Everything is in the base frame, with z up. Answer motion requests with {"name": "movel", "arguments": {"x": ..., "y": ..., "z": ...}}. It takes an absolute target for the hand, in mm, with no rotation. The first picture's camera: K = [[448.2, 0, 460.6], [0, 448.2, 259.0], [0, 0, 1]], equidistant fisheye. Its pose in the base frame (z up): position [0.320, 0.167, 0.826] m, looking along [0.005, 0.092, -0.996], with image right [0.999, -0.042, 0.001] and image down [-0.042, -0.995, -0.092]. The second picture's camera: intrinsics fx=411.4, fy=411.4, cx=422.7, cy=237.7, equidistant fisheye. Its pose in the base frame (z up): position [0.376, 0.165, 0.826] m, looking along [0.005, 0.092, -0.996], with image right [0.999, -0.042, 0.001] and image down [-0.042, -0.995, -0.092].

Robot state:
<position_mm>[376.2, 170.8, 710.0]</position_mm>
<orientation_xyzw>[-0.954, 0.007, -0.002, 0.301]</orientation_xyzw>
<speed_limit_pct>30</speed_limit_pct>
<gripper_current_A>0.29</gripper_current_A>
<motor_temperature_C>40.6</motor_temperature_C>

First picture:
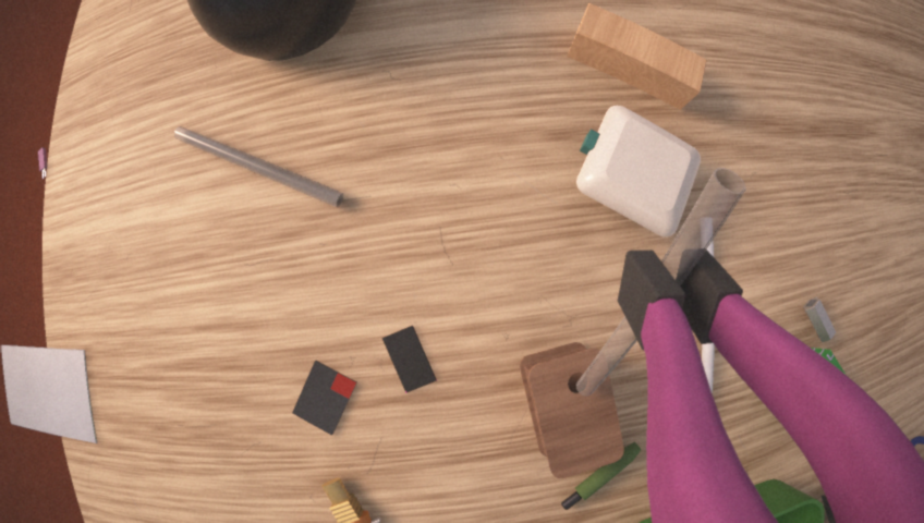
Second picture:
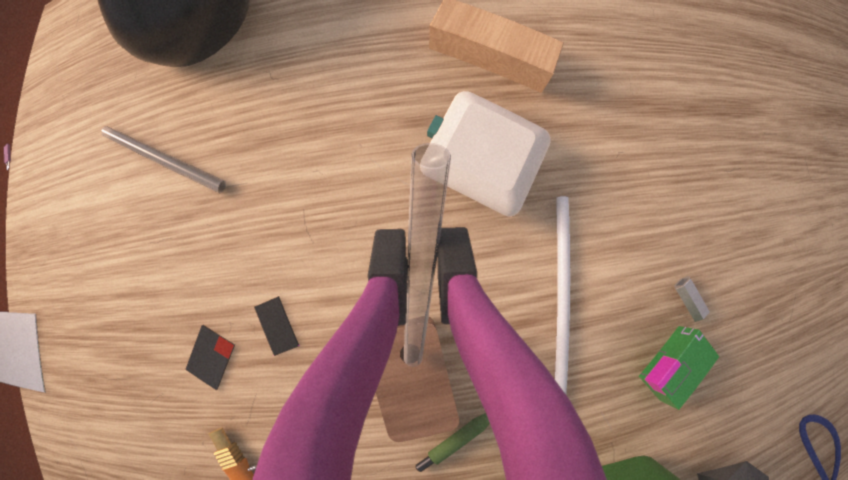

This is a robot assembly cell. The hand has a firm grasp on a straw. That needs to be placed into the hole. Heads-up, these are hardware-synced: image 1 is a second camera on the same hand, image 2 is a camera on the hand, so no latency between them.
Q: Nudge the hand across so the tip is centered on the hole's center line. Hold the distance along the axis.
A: {"name": "movel", "arguments": {"x": 374.8, "y": 171.4, "z": 710.0}}
